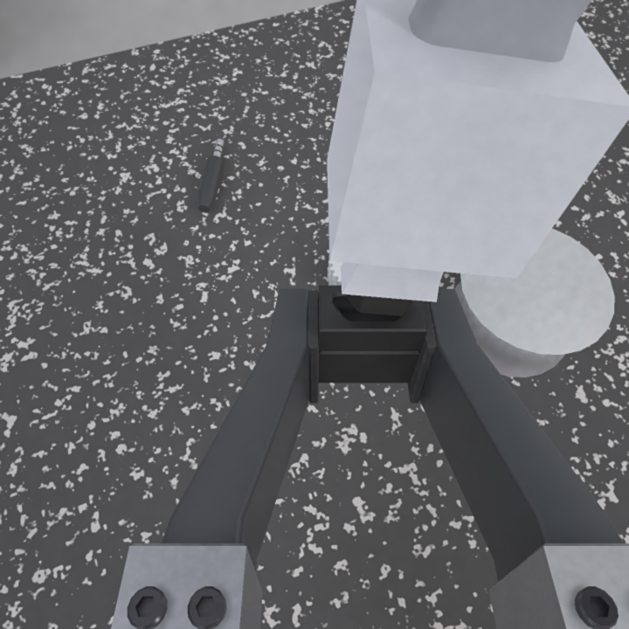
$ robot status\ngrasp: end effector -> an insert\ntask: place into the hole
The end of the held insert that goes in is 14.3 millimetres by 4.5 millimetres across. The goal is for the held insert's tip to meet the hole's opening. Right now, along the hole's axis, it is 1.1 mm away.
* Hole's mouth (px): [371, 306]
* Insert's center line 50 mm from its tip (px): [476, 60]
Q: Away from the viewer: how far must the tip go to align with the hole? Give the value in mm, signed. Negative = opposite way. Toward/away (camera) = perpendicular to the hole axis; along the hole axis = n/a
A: 0
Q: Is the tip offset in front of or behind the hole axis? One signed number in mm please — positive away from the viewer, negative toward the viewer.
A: 0
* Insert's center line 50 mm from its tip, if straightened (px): [423, 62]
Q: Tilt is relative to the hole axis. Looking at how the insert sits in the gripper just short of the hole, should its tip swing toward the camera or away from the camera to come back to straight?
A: Its tip should swing 3° away from the camera.
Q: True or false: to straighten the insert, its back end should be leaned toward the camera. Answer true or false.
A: true
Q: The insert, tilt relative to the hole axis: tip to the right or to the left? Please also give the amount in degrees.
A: Left, 7°
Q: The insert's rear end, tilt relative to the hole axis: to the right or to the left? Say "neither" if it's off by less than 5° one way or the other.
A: Right
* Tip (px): [379, 305]
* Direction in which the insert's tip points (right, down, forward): [-0.14, 0.59, 0.79]
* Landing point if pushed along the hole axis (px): [378, 309]
